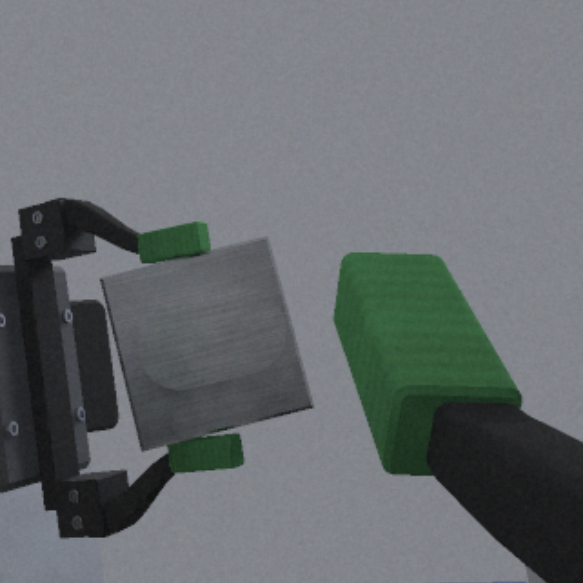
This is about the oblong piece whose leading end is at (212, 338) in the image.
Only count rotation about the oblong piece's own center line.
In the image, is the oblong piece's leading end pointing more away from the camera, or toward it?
toward
